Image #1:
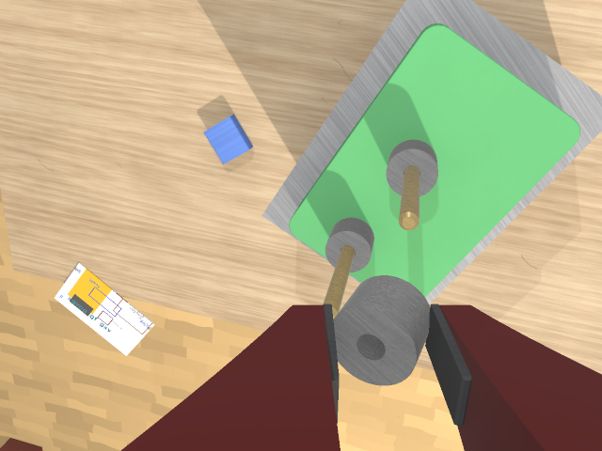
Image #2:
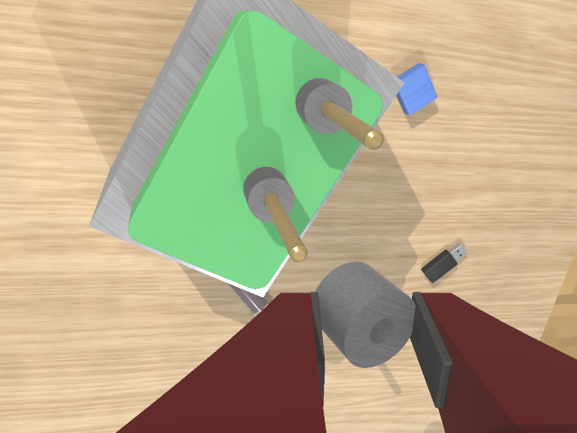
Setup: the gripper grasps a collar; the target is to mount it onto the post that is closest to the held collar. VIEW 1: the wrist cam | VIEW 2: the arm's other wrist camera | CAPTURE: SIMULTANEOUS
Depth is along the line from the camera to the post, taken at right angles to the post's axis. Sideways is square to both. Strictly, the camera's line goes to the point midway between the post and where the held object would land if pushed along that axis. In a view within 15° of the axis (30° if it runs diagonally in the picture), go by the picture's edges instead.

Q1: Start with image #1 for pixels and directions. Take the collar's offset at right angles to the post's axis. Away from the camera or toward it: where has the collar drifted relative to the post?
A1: Away from it
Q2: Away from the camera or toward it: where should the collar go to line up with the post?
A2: Toward it
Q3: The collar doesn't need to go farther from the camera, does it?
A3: No, it doesn't.
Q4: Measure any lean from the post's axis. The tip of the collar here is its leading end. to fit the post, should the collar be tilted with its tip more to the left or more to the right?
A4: left
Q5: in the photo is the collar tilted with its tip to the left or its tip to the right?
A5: right
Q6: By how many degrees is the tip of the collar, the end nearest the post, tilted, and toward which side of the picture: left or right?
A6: 13° to the right
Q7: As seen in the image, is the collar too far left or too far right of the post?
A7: Too far left
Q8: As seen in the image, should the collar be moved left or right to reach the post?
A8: Right
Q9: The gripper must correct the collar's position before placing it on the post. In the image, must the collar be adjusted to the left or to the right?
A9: To the right
